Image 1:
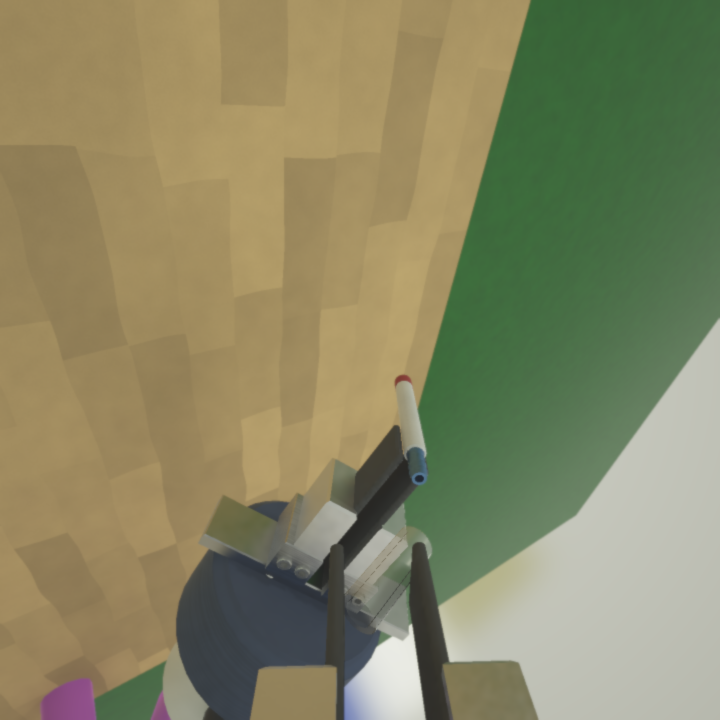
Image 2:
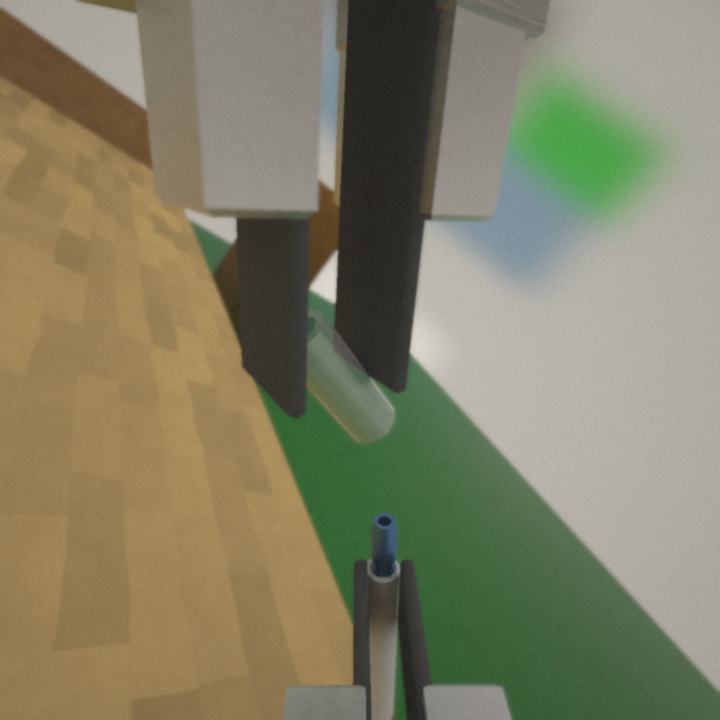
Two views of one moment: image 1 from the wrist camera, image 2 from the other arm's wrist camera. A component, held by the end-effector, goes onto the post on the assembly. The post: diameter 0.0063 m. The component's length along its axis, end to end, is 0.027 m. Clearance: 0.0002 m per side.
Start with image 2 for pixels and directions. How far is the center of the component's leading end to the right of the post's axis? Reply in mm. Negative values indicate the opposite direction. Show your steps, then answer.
Leading end at (373, 423), post at (384, 521)
Gap along the axis ≈ 27.0 mm
Pushed straight on, it lands at (371, 528)
Its miss has a component of 12.7 px left
Scale that way ≈ 4.43 px/mm
Offset = 12.7 / 4.43 = 2.9 mm
=> -2.9

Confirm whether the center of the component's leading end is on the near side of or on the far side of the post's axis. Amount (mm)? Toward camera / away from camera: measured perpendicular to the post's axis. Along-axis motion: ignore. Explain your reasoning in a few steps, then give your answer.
Image 2: leading end at (373, 423), post at (384, 521)
Image 1: leading end at (415, 542), post at (419, 478)
Let g be the gap along the axis, d the offset away from image 2's camera, and s the offset to the right in image 2
s ≈ -2.9 mm
In image 2 it looks 18.3 mm out along the axis: 0.74 g + 0.67 d + 0.01 s = 18.3
In image 1 it looks 16.3 mm out along the axis: 0.61 g - 0.54 d + 0.58 s = 16.3
Solving: g = 27.2 mm, d = -2.6 mm
=> 2.6 mm to the near side

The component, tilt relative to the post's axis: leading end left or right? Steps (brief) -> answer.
Leading end at (373, 423)
20 mm back along its center line: (320, 358)
If it were straight, that would be at (374, 327)
The difference has a component of 51.7 px left
At about 5.58 px/mm, that's 51.7 / 5.58 = 9.3 mm
Its rear end leans asin(9.3 / 20) = 28° that way, so its leading end points right
=> Right

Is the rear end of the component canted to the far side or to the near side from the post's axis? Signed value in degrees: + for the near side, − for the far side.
22
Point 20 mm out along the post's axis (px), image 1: (426, 522)
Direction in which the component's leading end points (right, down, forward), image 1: [0.59, -0.29, 0.75]
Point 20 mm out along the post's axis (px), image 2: (386, 446)
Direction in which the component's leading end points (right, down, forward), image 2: [0.48, 0.65, 0.58]
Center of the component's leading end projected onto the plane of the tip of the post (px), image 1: (407, 479)

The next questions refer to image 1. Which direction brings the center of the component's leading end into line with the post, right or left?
Right

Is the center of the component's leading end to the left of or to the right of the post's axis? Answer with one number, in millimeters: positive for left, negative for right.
3.9
